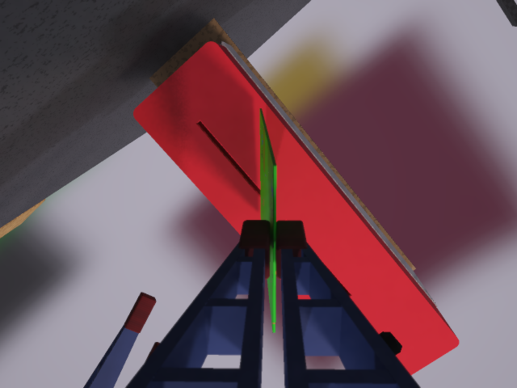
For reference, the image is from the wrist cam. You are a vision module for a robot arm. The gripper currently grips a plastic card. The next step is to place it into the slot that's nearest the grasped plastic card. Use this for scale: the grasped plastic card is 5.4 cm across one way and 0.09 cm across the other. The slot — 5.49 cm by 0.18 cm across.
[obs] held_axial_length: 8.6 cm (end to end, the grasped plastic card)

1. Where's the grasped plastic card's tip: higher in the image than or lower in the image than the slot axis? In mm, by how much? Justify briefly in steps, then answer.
Leading end at (261, 165), slot at (236, 165)
Gap along the axis ≈ 4.9 mm
Pushed straight in, it lands at (261, 162)
Its miss has a component of 2.8 px toward the top of the picture
Scale that way ≈ 2.0 px/mm
Offset = 2.8 / 2.0 = 1.4 mm
Answer: higher, 1.4 mm
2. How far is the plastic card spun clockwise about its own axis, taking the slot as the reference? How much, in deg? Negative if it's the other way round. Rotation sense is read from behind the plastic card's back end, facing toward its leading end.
39
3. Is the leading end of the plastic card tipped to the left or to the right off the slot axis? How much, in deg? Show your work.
Leading end at (261, 165)
50 mm back along its center line: (267, 206)
If it were straight, that would be at (257, 196)
The difference has a component of 9.8 px to the right
At about 2.75 px/mm, that's 9.8 / 2.75 = 3.6 mm
Its back end leans asin(3.6 / 50) = 4° that way, so its leading end points to the left
Answer: left, 4 degrees
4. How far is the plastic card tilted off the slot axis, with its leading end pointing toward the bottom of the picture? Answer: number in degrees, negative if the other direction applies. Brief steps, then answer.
Leading end at (261, 165)
50 mm back along its center line: (267, 206)
If it were straight, that would be at (257, 196)
The difference has a component of 10.3 px toward the bottom of the picture
At about 2.62 px/mm, that's 10.3 / 2.62 = 3.9 mm
Its back end leans asin(3.9 / 50) = 4° that way, so its leading end points toward the top of the picture
Answer: -4
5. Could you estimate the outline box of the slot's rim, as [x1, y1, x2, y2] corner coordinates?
[198, 121, 272, 206]
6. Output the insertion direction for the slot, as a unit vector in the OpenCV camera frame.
[0.02, -0.28, 0.96]
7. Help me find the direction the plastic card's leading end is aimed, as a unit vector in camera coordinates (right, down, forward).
[-0.05, -0.36, 0.93]
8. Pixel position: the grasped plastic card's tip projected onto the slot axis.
(235, 167)
